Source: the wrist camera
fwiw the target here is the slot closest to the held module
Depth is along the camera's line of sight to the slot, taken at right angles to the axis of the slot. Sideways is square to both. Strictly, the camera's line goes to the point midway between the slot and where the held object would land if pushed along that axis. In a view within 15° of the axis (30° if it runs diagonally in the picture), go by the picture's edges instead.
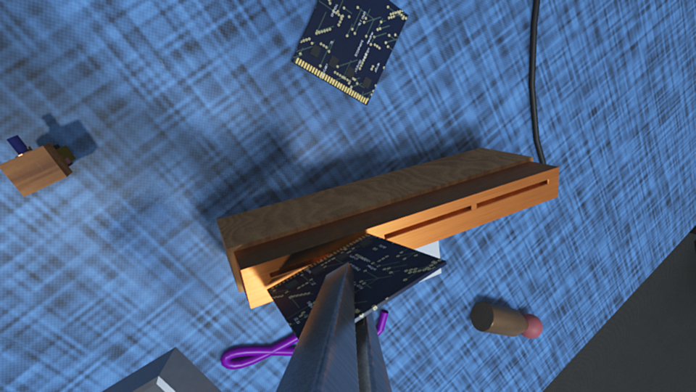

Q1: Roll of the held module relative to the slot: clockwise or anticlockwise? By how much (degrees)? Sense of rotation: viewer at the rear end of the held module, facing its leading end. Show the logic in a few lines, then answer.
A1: Across its leading end, its midline runs from (268, 289) to (366, 235)
Matched to the slot, that would run from (265, 280) to (369, 244)
So it's rolled about 10° anticlockwise
Final answer: Anticlockwise, 10°
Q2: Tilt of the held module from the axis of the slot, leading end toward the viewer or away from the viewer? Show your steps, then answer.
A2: If it were straight, the held module would be seen about 32° from end-on
It's seen about 23° from end-on
Its rear end leans 32 - 23 = 9° toward the viewer, so its leading end points away from the viewer
Final answer: Away
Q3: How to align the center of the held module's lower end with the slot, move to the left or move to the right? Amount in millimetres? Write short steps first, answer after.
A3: Leading end at (320, 261), slot at (327, 256)
Gap along the axis ≈ 1.4 mm
Pushed straight in, it lands at (319, 260)
Its miss has a component of 8.4 px to the left
Scale that way ≈ 1.92 px/mm
Offset = 8.4 / 1.92 = 4.4 mm
Final answer: Right, 4.4 mm
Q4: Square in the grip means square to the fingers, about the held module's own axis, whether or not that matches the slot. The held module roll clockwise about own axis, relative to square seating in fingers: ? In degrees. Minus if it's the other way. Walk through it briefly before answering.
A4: Across its leading end, its midline runs from (268, 289) to (366, 235)
Square in the fingers, that would run from (275, 300) to (361, 224)
So it's rolled about 13° clockwise
Final answer: 13
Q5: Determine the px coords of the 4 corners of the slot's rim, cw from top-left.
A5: (270, 273), (378, 237), (378, 241), (271, 278)
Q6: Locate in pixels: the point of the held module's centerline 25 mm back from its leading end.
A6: (337, 273)
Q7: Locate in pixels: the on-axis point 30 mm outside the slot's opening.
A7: (351, 281)
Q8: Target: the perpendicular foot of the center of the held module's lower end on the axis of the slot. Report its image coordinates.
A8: (328, 257)
